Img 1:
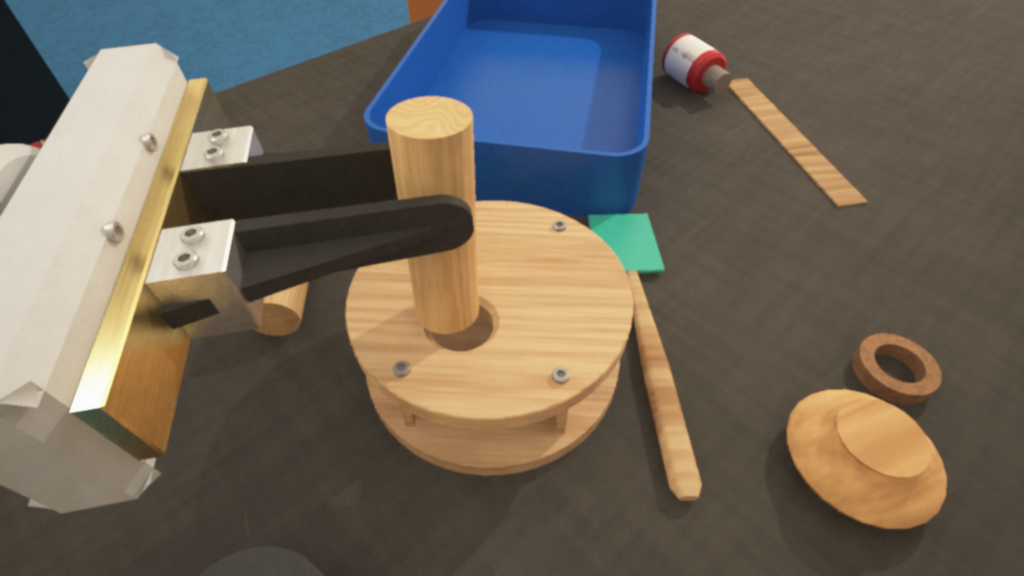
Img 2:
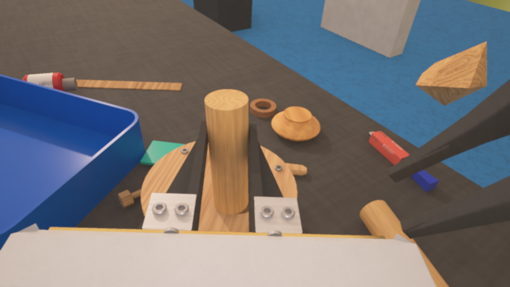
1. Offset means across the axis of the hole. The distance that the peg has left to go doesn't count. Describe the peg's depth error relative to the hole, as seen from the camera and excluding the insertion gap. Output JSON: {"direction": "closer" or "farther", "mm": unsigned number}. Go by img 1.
{"direction": "farther", "mm": 4.9}
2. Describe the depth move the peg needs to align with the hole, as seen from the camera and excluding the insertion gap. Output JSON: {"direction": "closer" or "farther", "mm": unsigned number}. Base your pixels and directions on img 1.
{"direction": "closer", "mm": 4.9}
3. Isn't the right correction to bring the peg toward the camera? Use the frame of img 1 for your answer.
Yes
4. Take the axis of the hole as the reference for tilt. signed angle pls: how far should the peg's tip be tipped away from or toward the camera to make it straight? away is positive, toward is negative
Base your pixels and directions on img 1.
+2°
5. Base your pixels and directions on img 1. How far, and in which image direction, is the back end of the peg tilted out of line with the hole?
2° to the right
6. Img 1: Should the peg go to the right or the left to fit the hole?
It should go to the right.
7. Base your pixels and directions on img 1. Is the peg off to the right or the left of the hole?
It's off to the left.
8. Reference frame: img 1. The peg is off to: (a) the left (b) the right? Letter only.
a
